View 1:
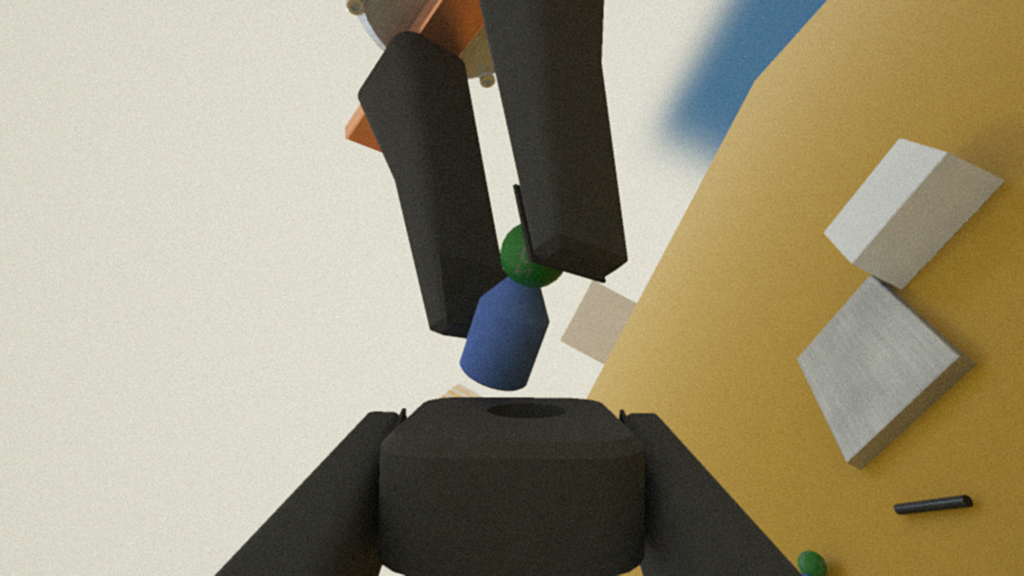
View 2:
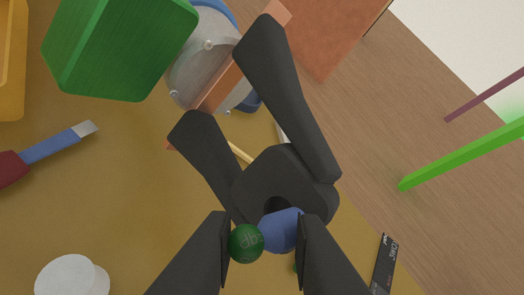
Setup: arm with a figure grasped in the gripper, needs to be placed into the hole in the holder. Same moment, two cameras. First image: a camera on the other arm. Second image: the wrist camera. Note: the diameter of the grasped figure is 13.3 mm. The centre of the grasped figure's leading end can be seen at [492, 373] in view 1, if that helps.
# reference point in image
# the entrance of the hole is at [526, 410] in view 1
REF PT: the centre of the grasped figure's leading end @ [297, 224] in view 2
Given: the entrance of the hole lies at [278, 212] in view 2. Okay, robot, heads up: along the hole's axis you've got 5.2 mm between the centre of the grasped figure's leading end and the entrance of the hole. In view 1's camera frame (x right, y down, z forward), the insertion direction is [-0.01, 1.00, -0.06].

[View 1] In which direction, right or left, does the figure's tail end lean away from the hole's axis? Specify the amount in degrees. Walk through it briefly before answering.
Leading end at [492, 373]
20 mm back along its center line: [527, 274]
If it were straight, that would be at [494, 267]
The difference has a component of 33.1 px right
At about 5.47 px/mm, that's 33.1 / 5.47 = 6.1 mm
Its tail end leans asin(6.1 / 20) = 18° that way, so its leading end points left
Final answer: Right, 18°
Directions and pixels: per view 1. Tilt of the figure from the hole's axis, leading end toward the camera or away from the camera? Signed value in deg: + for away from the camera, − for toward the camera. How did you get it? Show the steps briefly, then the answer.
If it were straight, the figure would be seen about 84° from end-on
It's seen about 66° from end-on
Its tail end leans 84 - 66 = 18° toward the camera, so its leading end points away from the camera
Final answer: 18
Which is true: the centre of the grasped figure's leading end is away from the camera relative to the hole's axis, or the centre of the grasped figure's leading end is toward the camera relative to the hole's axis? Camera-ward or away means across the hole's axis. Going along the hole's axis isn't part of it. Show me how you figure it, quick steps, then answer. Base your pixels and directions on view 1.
View 1: leading end at [492, 373], hole at [526, 410]
View 2: leading end at [297, 224], hole at [278, 212]
Let g be the gap along the axis, d the offset away from view 1's camera, and s the offset to the right in view 1
s ≈ -6.1 mm
In view 1 it looks 6.5 mm out along the axis: 0.98 g + 0.18 d + 0.01 s = 6.5
In view 2 it looks 8.0 mm across the axis (down is positive): 1.0 d + 0.02 s = 8.0
Solving: g = 5.2 mm, d = 8.1 mm
Final answer: Away
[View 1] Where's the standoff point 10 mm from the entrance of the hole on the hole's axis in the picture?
[527, 351]
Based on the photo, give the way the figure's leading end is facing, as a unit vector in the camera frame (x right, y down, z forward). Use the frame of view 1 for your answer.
[-0.32, 0.92, 0.24]
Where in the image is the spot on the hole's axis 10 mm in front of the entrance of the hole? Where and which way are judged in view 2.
[268, 220]
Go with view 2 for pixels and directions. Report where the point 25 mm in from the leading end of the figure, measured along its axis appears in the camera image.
[242, 244]
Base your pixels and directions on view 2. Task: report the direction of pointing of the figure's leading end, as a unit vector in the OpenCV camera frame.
[0.76, -0.06, 0.64]
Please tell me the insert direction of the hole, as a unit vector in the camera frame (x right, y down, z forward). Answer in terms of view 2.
[0.42, -0.08, 0.91]
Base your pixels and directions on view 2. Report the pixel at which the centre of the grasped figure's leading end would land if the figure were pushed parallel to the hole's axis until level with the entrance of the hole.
[301, 219]
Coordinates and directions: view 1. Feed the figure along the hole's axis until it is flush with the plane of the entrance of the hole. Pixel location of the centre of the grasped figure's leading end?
[492, 401]
